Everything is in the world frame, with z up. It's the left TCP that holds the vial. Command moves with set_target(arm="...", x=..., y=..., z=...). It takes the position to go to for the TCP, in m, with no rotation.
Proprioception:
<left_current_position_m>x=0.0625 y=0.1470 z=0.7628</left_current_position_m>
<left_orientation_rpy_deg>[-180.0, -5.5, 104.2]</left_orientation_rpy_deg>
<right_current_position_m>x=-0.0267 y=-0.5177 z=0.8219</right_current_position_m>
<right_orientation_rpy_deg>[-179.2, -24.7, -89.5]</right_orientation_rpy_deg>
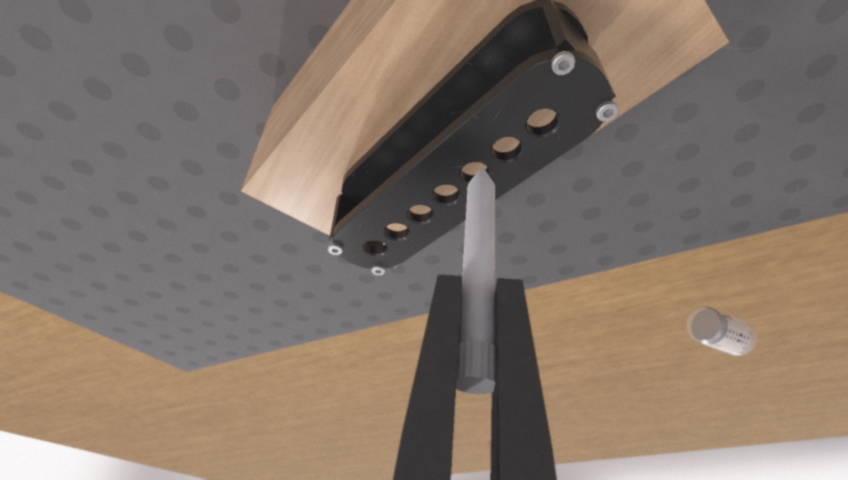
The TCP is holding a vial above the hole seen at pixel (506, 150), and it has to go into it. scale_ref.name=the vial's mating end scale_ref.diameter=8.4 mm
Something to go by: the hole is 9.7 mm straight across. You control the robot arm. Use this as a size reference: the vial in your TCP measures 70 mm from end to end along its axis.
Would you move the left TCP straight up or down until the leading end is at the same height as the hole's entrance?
set_target(arm="left", x=0.0625, y=0.1470, z=0.7539)

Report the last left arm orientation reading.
[-180.0, -5.5, 104.2]

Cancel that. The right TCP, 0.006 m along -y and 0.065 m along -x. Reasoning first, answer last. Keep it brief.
Now at x=-0.0267 y=-0.5177 z=0.8219
Move by x=-0.0650 y=-0.0060 z=0.0000
x: -0.0267 - 0.0650 = -0.0917
y: -0.5177 - 0.0060 = -0.5237
z: 0.8219 + 0.0000 = 0.8219
So: set_target(arm="right", x=-0.0917, y=-0.5237, z=0.8219)
